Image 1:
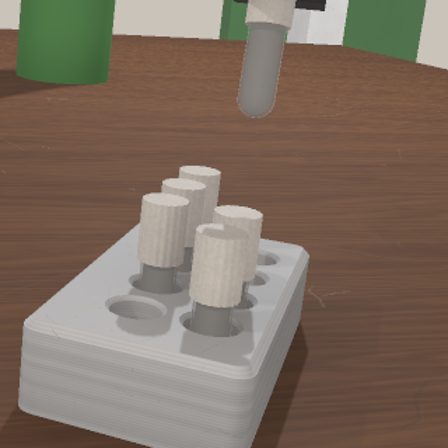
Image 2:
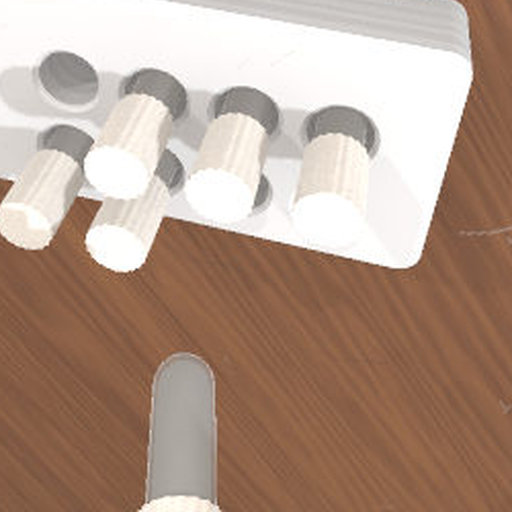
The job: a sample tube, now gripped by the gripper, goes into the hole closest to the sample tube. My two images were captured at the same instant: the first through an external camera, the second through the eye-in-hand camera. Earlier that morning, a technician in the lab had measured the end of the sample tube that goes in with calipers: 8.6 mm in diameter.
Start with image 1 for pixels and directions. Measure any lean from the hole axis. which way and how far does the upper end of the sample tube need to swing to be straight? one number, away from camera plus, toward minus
-13.8°

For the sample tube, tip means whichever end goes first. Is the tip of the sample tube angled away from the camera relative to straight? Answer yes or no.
no

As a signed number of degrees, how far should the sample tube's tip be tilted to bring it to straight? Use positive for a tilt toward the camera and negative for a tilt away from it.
-13.8°

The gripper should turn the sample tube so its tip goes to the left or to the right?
So the tip goes to the right.

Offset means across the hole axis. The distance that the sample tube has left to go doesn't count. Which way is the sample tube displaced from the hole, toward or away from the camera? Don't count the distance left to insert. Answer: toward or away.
away

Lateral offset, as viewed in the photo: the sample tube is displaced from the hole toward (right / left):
Left
